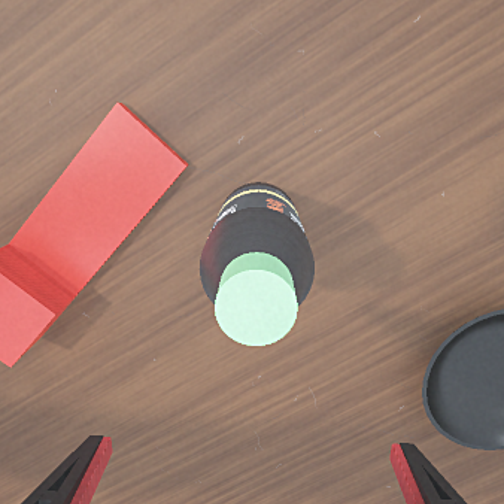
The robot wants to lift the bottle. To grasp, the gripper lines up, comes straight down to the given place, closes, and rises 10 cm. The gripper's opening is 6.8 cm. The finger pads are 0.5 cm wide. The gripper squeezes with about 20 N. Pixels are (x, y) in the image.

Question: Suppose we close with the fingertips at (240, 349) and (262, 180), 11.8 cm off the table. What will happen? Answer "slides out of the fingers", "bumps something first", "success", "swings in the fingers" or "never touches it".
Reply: success
